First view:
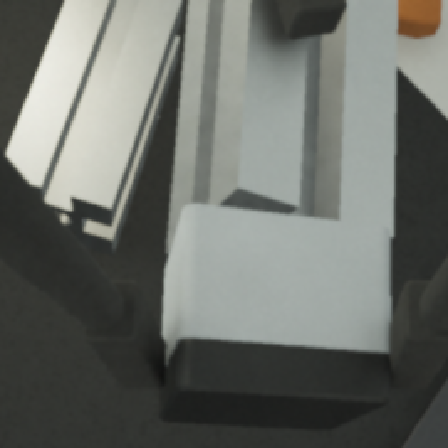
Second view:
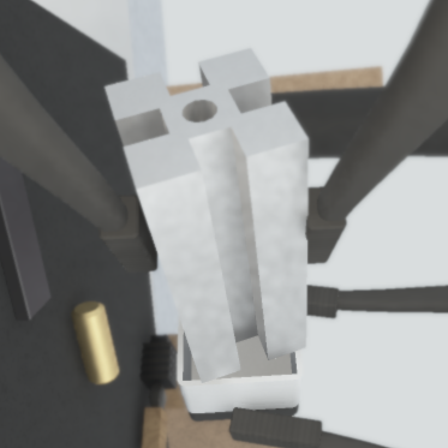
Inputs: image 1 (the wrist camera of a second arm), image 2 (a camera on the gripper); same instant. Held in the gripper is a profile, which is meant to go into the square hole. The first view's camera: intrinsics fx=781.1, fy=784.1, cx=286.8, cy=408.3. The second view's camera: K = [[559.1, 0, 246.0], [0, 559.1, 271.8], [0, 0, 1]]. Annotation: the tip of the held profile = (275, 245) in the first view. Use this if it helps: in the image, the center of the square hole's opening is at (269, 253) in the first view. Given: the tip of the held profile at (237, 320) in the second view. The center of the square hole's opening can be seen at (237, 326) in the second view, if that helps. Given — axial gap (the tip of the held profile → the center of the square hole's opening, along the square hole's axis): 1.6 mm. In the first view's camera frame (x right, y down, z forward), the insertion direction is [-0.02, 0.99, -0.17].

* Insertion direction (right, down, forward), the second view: [0.04, 0.56, 0.83]
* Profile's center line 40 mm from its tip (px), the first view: (286, 51)
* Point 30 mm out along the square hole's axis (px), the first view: (272, 99)
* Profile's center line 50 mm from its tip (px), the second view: (215, 199)
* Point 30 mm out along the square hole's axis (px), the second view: (231, 267)
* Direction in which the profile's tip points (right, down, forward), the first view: [-0.05, 0.97, -0.22]
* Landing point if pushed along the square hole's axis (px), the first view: (275, 254)
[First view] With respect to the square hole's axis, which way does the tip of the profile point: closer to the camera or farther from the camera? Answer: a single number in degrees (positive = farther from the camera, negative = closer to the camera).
-3.0
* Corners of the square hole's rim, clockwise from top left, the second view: (184, 284), (287, 278), (297, 374), (182, 380)
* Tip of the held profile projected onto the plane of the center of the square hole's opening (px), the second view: (237, 323)
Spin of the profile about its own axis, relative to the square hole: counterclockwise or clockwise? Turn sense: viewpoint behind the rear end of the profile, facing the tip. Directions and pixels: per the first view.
Counterclockwise
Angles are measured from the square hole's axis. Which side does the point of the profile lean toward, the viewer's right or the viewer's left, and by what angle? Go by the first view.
The viewer's left, 1.9°
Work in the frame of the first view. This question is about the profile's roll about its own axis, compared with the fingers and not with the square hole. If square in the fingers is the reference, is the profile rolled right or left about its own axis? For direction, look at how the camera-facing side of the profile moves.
Right
